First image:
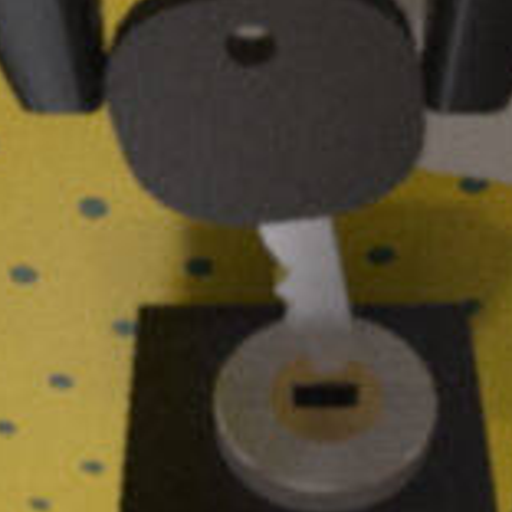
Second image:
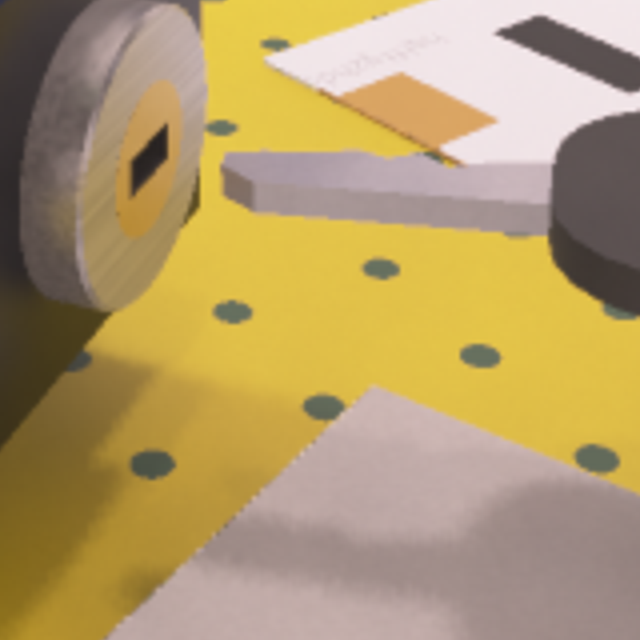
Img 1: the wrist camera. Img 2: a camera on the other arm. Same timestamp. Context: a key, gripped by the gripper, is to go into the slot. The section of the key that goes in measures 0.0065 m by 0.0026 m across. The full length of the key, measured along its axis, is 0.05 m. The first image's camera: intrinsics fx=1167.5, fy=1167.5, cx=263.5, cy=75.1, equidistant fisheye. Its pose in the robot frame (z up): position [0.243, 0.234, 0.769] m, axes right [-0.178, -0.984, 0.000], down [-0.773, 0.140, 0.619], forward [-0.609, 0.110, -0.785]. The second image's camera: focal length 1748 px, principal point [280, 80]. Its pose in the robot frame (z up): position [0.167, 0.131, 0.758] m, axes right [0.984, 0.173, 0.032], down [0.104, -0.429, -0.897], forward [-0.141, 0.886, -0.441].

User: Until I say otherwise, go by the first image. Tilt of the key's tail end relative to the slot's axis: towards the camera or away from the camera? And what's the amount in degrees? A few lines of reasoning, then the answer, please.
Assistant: If it were straight, the key would be seen about 38° from end-on
It's seen about 35° from end-on
Its tail end leans 38 - 35 = 3° towards the camera, so its tip points away from the camera
Answer: 3 degrees towards
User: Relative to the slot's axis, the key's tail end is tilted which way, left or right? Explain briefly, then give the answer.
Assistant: Tip at [328, 362]
30 mm back along its center line: [282, 164]
If it were straight, that would be at [341, 149]
The difference has a component of 58.2 px left
At about 11.55 px/mm, that's 58.2 / 11.55 = 5.0 mm
Its tail end leans asin(5.0 / 30) = 10° that way, so its tip points right
Answer: Left
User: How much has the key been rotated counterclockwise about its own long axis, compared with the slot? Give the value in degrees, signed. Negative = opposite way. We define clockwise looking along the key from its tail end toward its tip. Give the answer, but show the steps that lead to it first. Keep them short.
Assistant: Across its tip, its midline runs from [319, 363] to [337, 360]
Matched to the slot, that would run from [319, 363] to [337, 360]
So it's rolled about 0°
Answer: 0
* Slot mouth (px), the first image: [325, 395]
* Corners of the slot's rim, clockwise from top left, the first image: [292, 383], [358, 382], [359, 407], [292, 408]
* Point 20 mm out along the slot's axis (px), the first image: [333, 273]
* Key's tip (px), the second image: [223, 173]
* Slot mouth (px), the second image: [149, 159]
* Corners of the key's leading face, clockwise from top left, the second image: [225, 152], [226, 183], [221, 195], [220, 164]
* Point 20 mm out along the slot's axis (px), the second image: [398, 211]
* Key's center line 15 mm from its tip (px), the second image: [420, 188]
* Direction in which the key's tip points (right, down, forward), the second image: [-0.98, -0.07, 0.17]
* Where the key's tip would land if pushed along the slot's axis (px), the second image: [149, 158]
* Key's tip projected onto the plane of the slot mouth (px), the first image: [325, 396]
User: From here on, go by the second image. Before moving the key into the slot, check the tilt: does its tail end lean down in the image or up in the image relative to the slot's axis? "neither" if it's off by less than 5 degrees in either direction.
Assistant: Up
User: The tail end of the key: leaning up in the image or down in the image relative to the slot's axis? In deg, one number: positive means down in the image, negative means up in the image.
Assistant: -7
